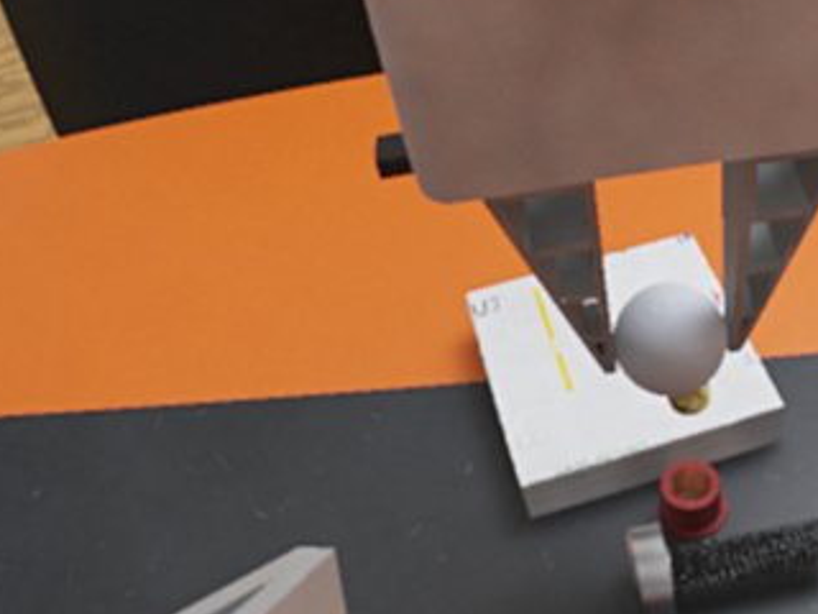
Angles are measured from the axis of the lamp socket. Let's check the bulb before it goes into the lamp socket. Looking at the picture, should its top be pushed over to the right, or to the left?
Right

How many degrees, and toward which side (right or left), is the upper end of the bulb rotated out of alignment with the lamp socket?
8.0° to the left

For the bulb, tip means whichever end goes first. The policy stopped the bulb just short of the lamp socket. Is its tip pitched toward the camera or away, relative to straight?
Its tip is pitched away from the camera.

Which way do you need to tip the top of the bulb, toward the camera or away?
away

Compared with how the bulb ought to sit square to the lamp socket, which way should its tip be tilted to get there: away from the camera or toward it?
Toward it

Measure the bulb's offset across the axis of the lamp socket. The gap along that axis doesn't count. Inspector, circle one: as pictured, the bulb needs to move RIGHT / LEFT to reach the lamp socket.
Left

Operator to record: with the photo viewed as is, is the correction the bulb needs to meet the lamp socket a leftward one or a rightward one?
Leftward

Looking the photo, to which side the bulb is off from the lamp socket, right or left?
Right
